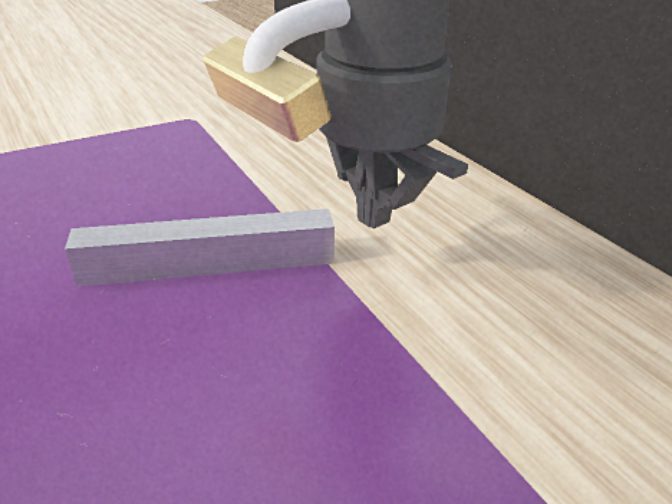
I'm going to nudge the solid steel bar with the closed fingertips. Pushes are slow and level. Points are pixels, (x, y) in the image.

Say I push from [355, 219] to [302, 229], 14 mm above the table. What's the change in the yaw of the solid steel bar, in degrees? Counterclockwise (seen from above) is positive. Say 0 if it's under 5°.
0
